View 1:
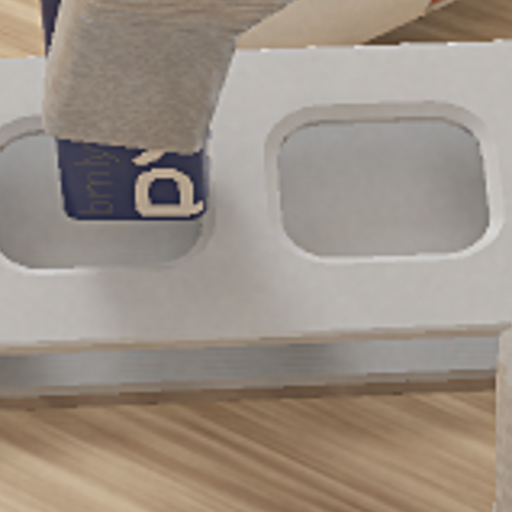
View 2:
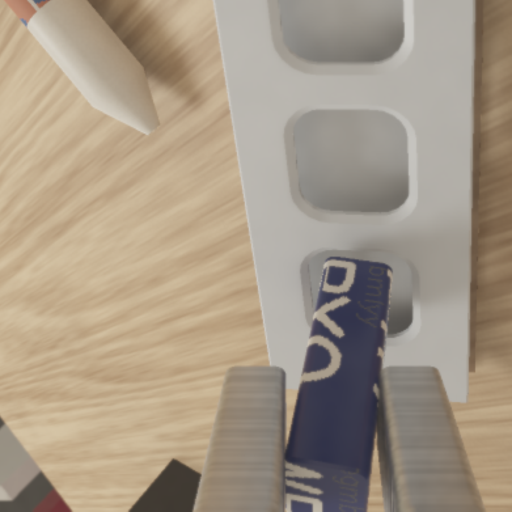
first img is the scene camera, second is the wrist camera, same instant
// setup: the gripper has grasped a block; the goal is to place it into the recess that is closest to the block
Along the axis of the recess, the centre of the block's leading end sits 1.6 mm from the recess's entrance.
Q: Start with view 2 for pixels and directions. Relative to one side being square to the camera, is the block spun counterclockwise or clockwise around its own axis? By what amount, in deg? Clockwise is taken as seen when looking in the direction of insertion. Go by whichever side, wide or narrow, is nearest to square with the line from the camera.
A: Counterclockwise, 4°
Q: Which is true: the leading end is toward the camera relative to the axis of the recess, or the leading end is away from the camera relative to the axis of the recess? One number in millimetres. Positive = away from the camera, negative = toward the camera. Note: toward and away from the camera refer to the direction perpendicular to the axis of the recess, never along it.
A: -4.6
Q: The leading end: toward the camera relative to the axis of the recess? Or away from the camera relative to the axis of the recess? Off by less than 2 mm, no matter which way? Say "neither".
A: Toward
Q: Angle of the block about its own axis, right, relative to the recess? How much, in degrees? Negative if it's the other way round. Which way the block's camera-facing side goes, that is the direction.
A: 5
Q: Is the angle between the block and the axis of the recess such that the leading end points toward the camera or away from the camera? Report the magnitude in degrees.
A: Toward, 3°
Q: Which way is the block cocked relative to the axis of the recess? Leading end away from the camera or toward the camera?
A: Toward
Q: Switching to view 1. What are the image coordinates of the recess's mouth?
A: [95, 191]
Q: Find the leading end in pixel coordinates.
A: [137, 179]
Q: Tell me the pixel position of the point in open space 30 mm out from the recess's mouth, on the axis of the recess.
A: [89, 2]
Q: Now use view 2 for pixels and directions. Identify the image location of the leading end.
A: [357, 287]
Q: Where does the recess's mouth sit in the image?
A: [360, 298]
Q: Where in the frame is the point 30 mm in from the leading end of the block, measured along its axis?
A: [333, 438]
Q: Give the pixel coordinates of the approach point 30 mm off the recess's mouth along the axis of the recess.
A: [343, 442]
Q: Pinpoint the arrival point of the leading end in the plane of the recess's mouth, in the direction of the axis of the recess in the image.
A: [358, 280]
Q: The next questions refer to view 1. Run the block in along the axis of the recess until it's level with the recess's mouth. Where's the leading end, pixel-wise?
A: [138, 188]
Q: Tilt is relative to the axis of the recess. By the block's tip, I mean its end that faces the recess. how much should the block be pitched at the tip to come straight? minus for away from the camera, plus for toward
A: -2°
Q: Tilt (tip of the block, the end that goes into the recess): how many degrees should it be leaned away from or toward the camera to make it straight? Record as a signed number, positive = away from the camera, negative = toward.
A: 2°
